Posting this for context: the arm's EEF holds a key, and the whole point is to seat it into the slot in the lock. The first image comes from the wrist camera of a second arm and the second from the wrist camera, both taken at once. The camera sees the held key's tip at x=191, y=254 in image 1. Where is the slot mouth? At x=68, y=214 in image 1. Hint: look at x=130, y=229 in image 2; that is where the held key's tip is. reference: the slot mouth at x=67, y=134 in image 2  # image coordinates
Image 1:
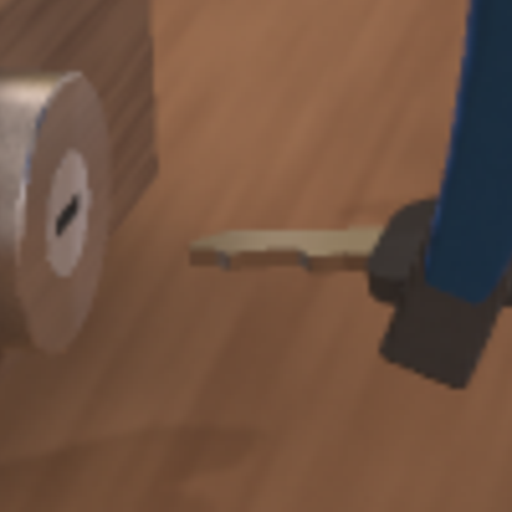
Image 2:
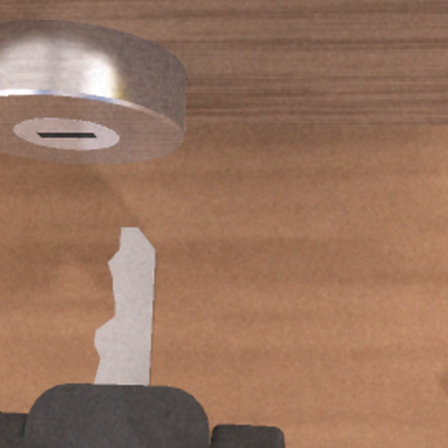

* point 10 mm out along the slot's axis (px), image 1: x=163, y=224
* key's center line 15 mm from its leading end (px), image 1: x=336, y=251
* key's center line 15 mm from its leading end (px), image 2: x=123, y=347
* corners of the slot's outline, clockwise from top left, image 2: x=35, y=131, x=93, y=132, x=97, y=137, x=41, y=137
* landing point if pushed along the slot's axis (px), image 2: x=135, y=150
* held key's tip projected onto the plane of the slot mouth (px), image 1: x=93, y=243

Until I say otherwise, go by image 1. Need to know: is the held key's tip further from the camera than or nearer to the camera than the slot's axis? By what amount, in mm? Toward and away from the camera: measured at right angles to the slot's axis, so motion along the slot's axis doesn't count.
9.6 mm further

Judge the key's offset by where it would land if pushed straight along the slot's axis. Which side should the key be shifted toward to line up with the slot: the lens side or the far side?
the lens side

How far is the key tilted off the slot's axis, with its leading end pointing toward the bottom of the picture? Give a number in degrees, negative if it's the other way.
7

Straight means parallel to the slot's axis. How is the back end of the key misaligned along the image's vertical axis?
Tilted up

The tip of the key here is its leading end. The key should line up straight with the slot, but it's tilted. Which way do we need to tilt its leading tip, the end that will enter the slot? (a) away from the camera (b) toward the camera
b

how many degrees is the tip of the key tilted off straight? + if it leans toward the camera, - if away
-2°

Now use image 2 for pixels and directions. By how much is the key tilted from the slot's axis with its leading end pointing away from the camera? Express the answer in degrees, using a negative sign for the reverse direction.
7
